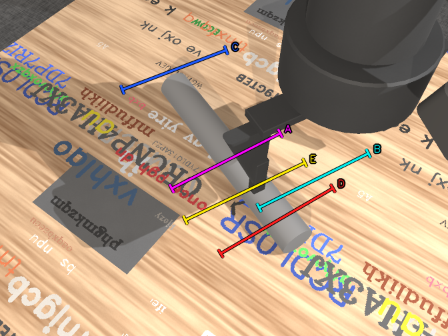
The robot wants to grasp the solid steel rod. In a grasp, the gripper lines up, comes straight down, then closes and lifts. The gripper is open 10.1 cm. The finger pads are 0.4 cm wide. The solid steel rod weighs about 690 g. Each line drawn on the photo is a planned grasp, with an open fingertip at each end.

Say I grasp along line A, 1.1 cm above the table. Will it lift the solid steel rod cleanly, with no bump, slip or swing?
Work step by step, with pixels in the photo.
Open fingertips: (171, 188) and (280, 133)
Way in: clear.
The fingers overlap it by 1.4 cm from their tips.
Width at the pads: 2.5 cm
Once gripped, the pads press on it head-on.
Weight: about 690 g
Center of mass: (229, 154), 0.3 cm horizontally from the middle of where it's gripped
The pads can hold that.
Answer: Yes.
